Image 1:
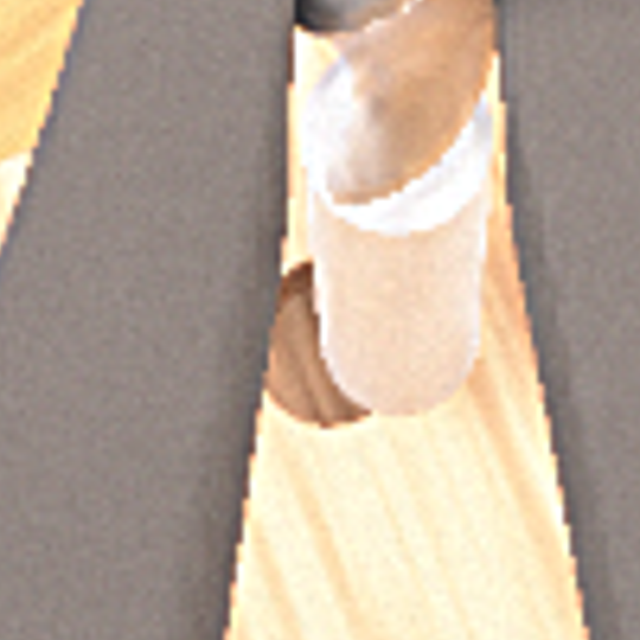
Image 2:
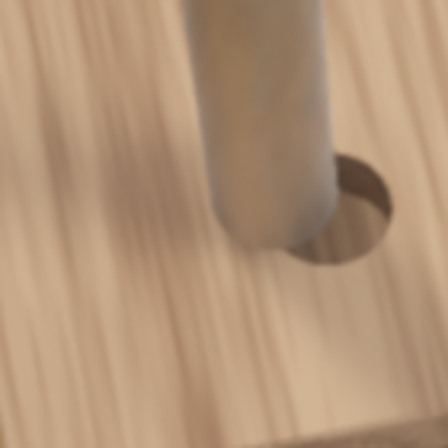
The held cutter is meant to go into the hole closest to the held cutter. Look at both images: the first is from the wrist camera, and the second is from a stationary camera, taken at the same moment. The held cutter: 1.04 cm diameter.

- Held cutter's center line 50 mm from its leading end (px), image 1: (395, 82)
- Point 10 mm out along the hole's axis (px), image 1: (327, 297)
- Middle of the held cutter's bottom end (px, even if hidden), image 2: (274, 200)
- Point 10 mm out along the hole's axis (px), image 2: (323, 147)
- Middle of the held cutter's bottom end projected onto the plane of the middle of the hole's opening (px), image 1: (400, 334)
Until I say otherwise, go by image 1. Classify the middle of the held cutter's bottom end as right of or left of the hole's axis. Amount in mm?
Right, 5 mm
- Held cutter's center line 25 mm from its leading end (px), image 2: (255, 33)
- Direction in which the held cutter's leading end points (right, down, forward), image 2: [-0.01, 0.35, 0.94]
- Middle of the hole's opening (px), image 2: (328, 208)
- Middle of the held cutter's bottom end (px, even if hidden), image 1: (400, 334)
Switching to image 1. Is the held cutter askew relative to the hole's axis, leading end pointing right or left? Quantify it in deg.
0 degrees
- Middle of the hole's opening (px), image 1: (331, 339)
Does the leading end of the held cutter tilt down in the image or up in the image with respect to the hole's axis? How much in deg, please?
0 degrees
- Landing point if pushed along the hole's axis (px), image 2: (274, 201)
